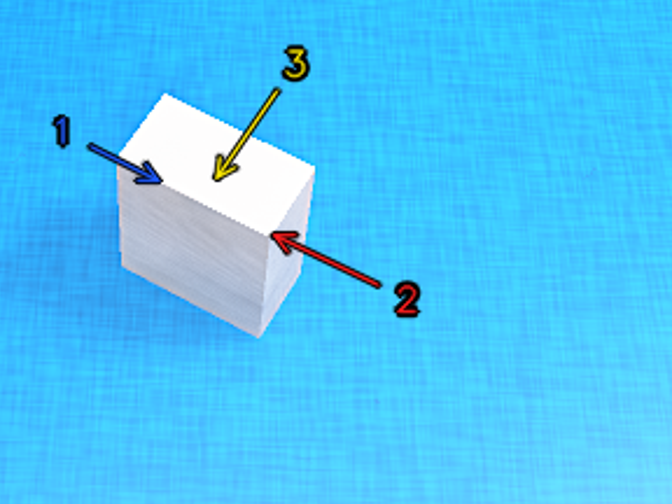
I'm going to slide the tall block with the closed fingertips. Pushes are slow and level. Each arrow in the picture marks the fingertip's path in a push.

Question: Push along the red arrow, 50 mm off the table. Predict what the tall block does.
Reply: It slides along with almost no turn.
